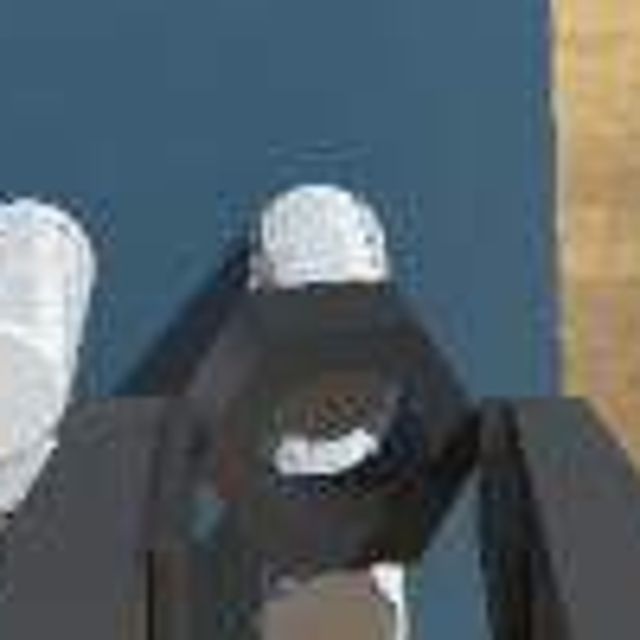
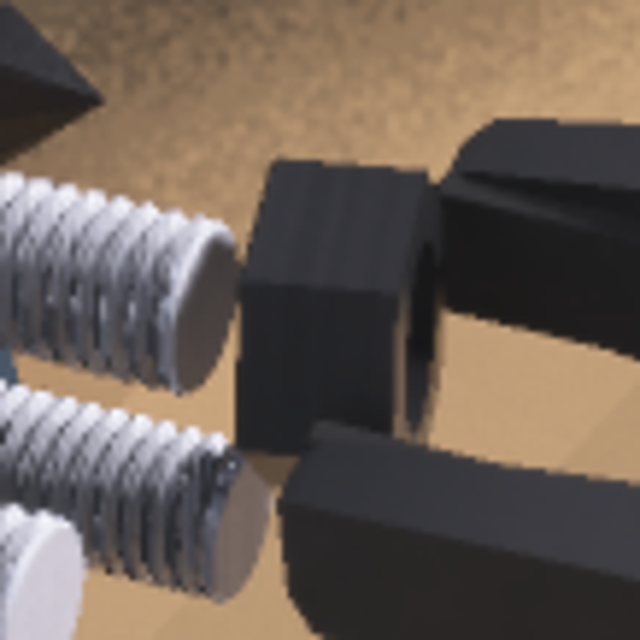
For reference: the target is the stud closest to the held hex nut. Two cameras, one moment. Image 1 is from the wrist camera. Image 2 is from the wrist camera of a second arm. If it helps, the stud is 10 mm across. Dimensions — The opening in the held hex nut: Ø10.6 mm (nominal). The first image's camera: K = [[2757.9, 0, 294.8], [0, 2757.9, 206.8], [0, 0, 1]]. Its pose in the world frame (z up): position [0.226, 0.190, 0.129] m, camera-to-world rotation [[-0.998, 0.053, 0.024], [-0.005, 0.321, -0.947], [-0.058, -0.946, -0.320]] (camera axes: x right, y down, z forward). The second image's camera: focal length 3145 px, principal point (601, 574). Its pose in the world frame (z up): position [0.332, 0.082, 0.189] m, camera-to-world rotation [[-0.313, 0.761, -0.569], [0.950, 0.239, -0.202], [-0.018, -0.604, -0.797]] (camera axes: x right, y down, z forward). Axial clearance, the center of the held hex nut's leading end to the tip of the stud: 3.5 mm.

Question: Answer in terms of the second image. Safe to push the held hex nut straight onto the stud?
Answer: No. Tilt the held hex nut's rear end 9 degrees toward the bottom of the picture and 7 degrees to the near side, pivoting on its leading end. Then push it straight on.
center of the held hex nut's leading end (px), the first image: (318, 398)
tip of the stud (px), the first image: (317, 377)
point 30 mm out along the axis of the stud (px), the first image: (319, 585)
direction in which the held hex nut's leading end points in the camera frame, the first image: [-0.19, -0.31, 0.93]
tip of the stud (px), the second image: (207, 310)
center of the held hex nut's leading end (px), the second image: (267, 325)
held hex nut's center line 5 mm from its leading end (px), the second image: (357, 333)
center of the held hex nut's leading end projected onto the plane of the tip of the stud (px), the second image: (207, 311)
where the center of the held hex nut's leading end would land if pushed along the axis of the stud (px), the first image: (317, 377)
